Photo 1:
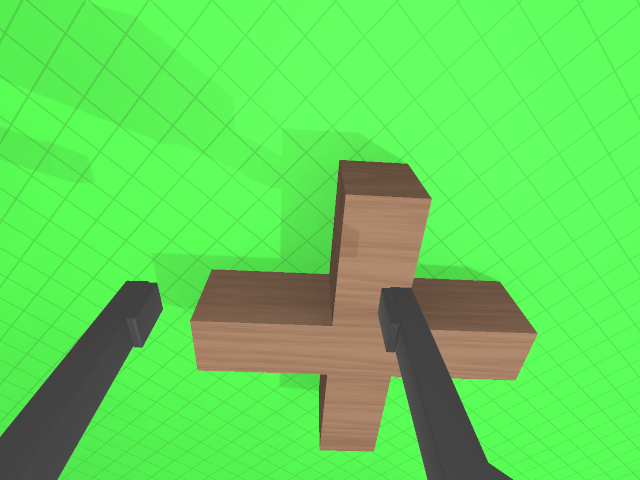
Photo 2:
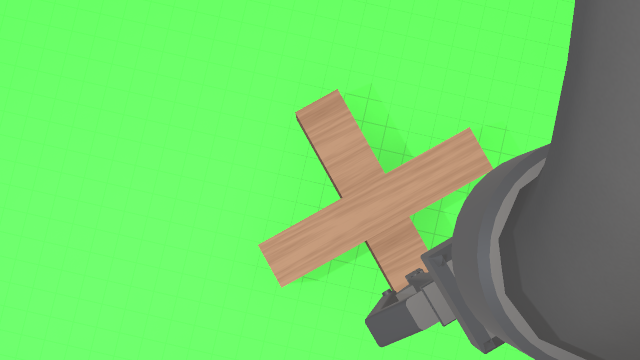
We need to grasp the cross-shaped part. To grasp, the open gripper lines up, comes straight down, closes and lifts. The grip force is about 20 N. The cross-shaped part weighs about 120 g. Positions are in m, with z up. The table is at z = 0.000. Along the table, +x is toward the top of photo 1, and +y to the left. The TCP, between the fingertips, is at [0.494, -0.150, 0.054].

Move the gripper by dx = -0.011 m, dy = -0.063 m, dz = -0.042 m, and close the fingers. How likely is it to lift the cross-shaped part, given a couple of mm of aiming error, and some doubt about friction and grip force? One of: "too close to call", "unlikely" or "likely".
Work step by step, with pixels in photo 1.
Open fingertips: [367, 249] and [519, 253]
Their height above the table: 0.011 m
Way in: a finger hits the cross-shaped part at [368, 291].
Answer: unlikely

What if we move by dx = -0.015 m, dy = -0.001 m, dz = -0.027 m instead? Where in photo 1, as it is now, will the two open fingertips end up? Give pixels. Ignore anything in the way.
[200, 281] and [368, 285]

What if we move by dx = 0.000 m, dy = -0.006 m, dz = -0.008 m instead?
[189, 278] and [393, 283]
